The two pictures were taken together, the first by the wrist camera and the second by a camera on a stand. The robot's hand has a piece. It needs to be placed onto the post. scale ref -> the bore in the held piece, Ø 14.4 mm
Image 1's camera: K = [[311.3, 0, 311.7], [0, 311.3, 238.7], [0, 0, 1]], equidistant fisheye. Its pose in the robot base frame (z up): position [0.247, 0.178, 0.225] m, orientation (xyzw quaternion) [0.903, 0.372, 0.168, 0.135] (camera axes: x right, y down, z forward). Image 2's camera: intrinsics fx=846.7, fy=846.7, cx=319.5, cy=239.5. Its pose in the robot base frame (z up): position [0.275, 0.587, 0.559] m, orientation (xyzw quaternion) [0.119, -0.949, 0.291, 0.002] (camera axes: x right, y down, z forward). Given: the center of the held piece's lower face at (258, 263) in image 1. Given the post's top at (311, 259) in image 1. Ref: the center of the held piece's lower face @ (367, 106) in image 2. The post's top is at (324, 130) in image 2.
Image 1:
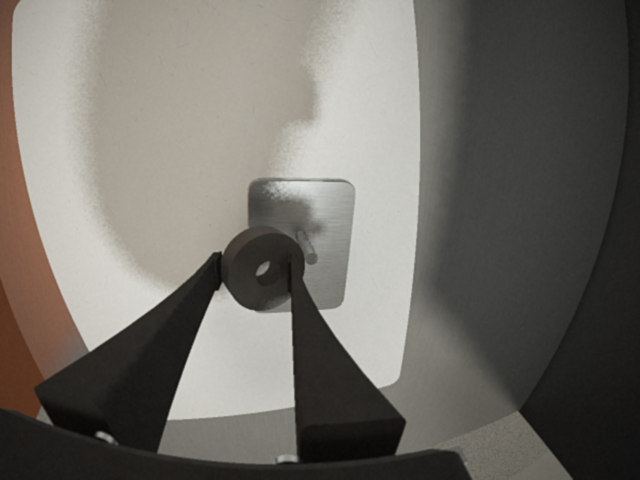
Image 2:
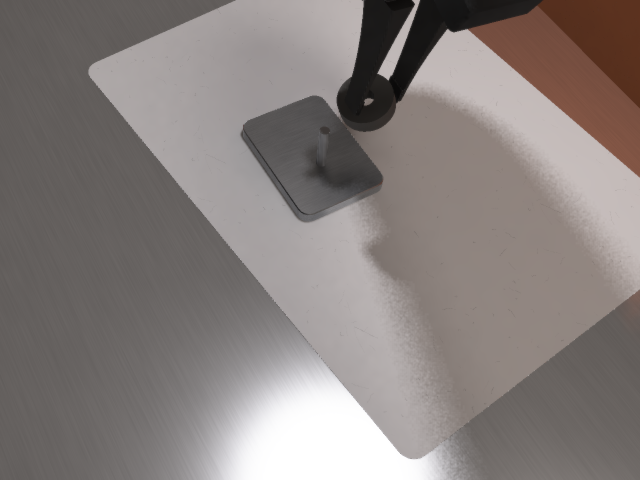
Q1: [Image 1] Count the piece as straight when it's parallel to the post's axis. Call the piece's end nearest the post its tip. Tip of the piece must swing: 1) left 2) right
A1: 2
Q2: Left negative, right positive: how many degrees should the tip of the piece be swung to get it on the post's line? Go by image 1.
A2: 20°
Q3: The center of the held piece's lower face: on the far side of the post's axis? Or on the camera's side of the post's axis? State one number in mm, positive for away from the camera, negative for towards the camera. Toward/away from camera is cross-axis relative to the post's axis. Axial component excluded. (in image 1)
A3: -15.5
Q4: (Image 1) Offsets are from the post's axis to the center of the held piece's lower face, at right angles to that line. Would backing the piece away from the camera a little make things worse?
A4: No
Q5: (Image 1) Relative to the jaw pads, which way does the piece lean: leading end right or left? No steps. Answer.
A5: left
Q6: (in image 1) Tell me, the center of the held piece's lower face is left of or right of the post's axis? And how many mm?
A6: 31.4 mm left
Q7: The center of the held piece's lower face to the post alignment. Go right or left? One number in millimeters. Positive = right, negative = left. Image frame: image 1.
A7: 31.4
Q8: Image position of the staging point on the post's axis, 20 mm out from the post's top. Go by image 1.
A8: (318, 273)
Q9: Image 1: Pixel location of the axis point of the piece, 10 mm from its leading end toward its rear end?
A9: (265, 270)
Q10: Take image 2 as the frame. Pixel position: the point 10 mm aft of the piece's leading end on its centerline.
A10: (365, 100)
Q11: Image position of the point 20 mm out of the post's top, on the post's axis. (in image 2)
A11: (326, 113)
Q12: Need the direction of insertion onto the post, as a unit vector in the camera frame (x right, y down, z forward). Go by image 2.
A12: [-0.07, 0.55, 0.83]
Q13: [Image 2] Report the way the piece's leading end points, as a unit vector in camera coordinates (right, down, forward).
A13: [0.21, 0.36, 0.91]
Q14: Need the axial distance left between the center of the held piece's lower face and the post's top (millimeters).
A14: 16.7
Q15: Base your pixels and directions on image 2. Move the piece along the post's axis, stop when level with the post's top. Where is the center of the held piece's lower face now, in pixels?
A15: (365, 120)
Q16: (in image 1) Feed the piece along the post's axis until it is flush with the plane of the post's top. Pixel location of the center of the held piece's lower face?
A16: (256, 251)
